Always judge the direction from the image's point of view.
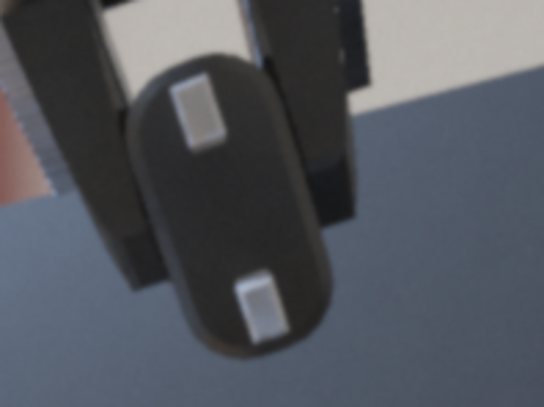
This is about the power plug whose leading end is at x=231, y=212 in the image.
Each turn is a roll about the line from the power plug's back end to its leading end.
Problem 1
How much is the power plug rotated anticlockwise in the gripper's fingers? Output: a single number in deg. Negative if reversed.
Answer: 2
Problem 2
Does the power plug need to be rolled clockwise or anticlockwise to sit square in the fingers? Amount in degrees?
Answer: clockwise, 2°
